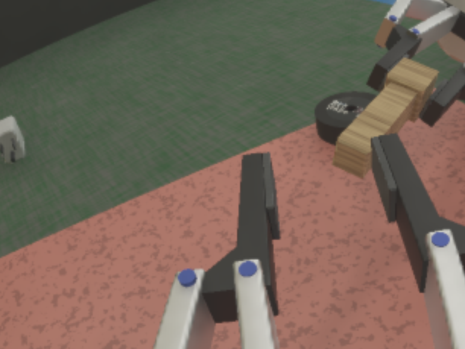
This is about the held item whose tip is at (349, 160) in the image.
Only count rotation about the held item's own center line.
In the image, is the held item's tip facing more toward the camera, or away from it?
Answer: Toward
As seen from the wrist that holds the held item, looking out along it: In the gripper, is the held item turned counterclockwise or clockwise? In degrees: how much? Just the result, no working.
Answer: Clockwise, 10.9 degrees
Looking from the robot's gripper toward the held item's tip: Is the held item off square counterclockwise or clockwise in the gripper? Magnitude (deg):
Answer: Clockwise, 10.9 degrees
